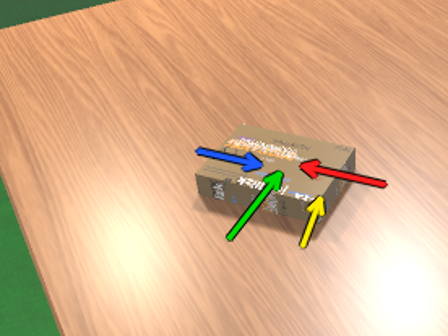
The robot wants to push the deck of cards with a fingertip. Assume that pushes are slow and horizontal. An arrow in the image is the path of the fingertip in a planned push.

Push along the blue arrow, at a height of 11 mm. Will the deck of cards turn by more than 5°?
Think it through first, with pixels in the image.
The push goes from (199, 151) to (259, 164).
In the image, it goes mostly right.
The center of mass is at (277, 170).
The push's line passes through the center of mass.
Pushing right, through the center of mass, slides it with almost no turn.
Answer: No.
